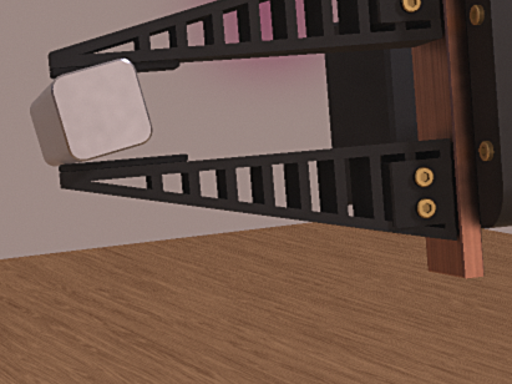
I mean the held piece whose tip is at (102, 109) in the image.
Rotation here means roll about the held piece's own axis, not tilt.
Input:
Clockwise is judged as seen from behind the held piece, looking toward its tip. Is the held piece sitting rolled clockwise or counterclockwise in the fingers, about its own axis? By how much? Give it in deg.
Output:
clockwise, 11°
